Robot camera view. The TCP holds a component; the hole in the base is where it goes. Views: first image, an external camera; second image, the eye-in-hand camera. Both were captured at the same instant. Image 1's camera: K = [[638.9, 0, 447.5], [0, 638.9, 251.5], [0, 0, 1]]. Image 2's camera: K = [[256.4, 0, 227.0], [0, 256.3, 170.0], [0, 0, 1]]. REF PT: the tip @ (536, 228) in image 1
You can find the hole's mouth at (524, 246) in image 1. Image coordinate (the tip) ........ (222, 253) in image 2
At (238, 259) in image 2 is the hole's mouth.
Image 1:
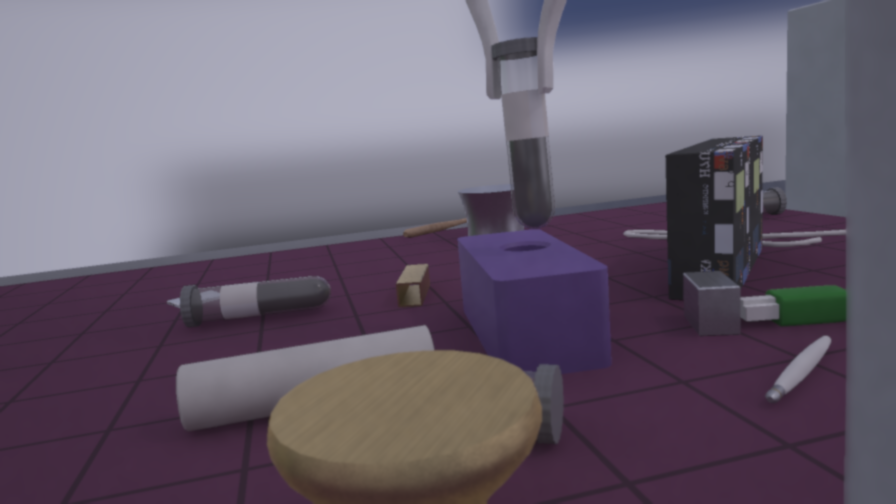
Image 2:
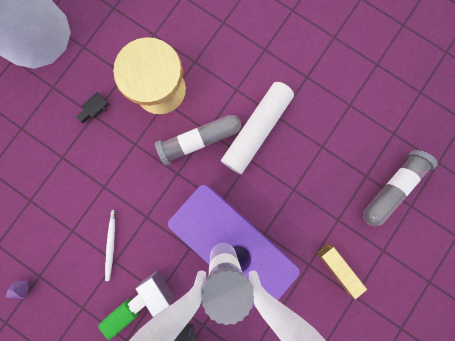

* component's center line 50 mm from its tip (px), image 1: (525, 120)
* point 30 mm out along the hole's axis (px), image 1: (520, 185)
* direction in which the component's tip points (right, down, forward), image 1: [0.12, 0.98, 0.15]
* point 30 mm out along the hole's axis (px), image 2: (239, 270)
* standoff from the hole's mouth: 10.8 mm
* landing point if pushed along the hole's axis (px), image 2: (223, 249)
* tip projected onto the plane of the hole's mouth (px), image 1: (537, 250)

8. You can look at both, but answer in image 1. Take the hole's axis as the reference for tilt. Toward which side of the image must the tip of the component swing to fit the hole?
Left

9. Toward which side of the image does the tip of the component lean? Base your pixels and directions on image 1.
Right

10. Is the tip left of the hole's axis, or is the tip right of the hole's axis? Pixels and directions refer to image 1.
right

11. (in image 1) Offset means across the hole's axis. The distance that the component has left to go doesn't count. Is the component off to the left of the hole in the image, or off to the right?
It's off to the right.

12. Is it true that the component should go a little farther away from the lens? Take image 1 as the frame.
Yes

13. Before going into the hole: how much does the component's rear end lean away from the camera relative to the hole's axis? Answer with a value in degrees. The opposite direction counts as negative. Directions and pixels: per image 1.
2

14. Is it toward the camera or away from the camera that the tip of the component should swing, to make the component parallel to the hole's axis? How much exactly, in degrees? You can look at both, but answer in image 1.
away, 2°

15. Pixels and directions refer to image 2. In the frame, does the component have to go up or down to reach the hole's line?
It has to go down in the frame.

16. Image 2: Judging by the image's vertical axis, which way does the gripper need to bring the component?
Down
